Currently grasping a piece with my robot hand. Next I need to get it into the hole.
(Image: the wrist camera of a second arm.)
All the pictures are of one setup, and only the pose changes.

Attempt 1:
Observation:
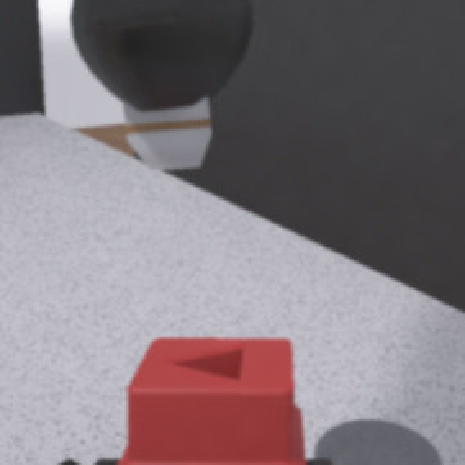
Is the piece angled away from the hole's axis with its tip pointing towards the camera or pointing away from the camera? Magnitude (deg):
4 deg away
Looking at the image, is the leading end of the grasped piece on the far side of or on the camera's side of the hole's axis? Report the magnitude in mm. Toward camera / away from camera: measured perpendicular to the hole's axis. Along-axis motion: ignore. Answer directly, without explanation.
1 mm to the camera's side
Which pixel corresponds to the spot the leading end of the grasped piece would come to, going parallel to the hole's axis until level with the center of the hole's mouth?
(180, 364)
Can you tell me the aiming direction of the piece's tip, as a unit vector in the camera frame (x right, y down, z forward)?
[0.10, 0.98, 0.15]

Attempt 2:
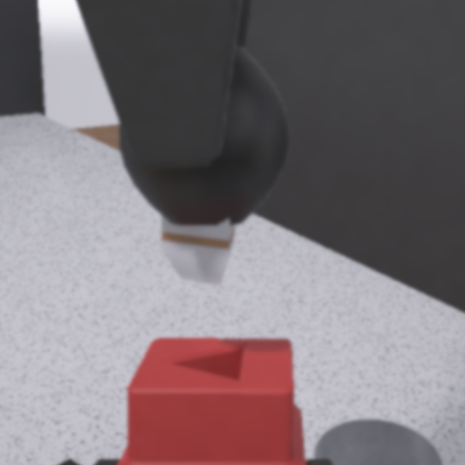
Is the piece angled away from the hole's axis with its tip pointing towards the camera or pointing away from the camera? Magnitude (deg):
0 deg
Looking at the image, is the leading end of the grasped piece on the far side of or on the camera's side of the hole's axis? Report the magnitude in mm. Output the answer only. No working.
1 mm to the camera's side
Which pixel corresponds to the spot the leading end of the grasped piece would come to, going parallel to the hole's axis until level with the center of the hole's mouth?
(209, 364)
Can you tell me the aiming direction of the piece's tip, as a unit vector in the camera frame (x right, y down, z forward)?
[0.00, 1.00, 0.06]

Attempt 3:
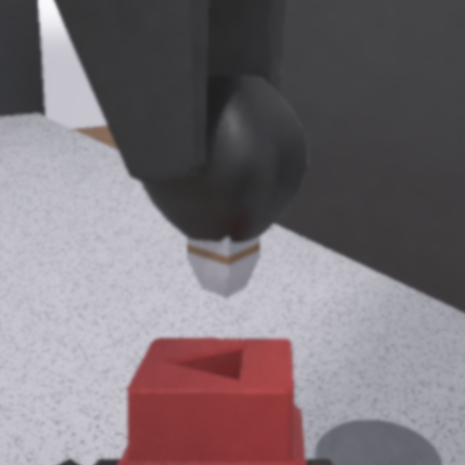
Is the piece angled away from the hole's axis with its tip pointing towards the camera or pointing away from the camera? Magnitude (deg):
1 deg towards
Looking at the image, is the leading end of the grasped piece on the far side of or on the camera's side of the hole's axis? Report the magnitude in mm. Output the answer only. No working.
5 mm to the far side
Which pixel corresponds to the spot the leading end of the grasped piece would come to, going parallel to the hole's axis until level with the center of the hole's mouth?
(225, 347)
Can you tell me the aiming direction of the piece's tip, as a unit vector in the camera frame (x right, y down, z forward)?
[0.00, 1.00, 0.04]

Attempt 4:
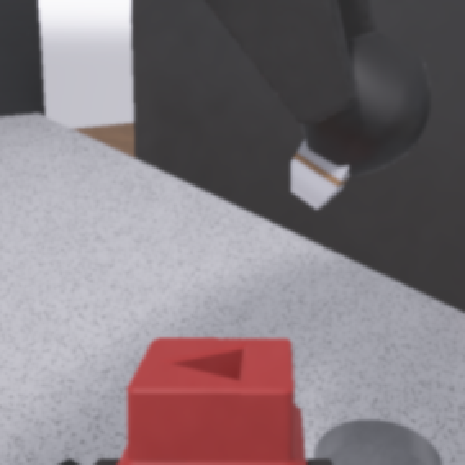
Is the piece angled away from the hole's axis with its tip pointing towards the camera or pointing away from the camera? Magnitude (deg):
2 deg away
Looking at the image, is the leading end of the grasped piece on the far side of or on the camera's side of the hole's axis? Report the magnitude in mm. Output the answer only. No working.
26 mm to the far side
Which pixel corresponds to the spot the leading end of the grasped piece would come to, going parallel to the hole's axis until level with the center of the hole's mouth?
(309, 303)
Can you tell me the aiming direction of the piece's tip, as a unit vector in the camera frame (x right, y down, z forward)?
[-0.49, 0.87, 0.07]

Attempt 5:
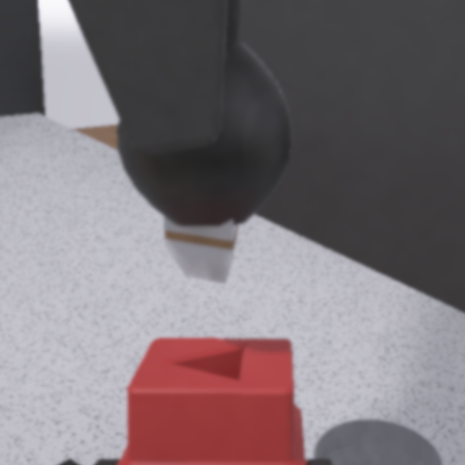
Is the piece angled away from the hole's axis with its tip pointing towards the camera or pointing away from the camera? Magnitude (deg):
5 deg away
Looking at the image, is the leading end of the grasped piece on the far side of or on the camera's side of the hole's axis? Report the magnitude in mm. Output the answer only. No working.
2 mm to the camera's side
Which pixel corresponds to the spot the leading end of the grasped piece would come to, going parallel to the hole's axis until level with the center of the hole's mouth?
(213, 365)
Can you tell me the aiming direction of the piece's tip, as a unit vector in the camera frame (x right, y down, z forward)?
[0.02, 0.99, 0.15]

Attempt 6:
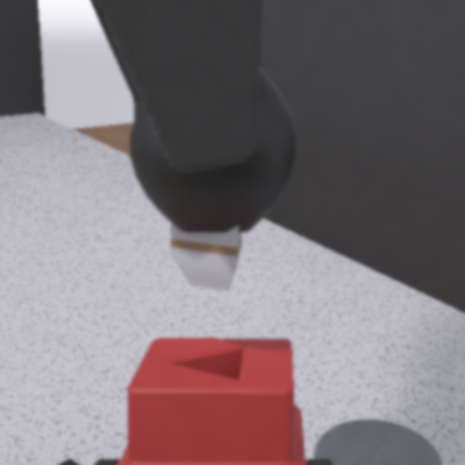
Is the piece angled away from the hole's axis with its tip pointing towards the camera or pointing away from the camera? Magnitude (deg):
0 deg
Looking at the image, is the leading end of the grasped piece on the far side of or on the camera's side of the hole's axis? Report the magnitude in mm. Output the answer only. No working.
0 mm
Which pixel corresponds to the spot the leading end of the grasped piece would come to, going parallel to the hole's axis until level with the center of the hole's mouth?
(217, 360)
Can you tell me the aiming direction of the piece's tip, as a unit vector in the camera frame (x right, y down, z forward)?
[0.00, 1.00, 0.06]

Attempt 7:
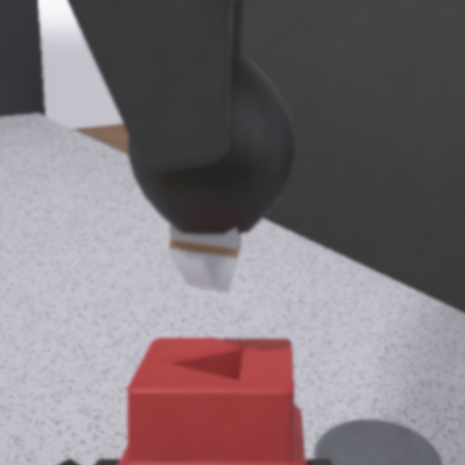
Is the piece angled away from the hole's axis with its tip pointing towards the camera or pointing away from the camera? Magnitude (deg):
0 deg
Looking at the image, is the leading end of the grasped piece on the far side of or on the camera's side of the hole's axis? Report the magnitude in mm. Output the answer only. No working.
0 mm
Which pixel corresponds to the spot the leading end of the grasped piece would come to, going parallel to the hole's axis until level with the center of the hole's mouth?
(216, 360)
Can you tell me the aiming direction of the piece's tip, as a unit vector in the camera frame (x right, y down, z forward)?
[0.00, 1.00, 0.06]

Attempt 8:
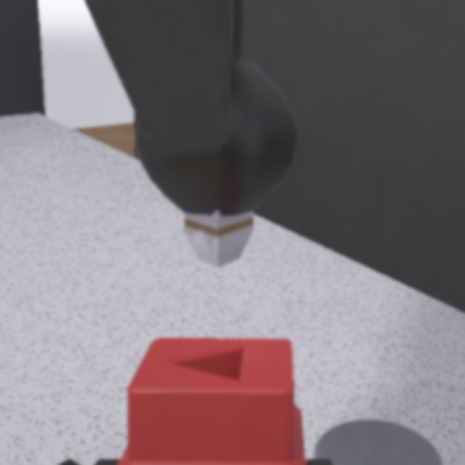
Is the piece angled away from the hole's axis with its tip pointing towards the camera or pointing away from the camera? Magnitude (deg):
0 deg
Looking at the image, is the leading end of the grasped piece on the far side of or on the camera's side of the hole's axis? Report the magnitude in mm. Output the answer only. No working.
12 mm to the far side
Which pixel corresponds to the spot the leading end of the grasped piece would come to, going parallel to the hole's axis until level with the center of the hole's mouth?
(218, 330)
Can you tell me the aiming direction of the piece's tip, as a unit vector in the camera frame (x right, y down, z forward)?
[0.00, 1.00, 0.06]
